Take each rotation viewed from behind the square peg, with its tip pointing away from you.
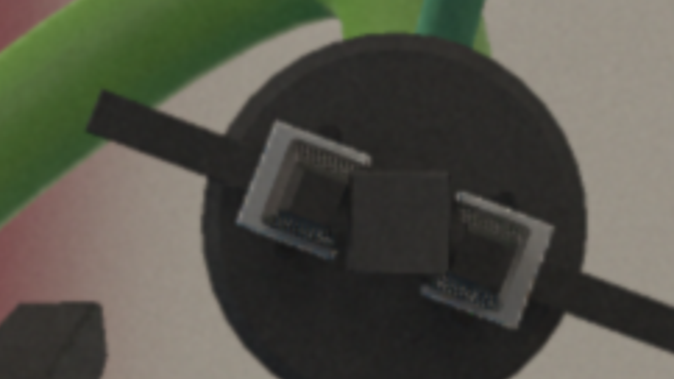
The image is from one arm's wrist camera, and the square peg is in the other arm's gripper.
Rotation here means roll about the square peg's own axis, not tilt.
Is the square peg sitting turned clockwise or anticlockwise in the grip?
clockwise
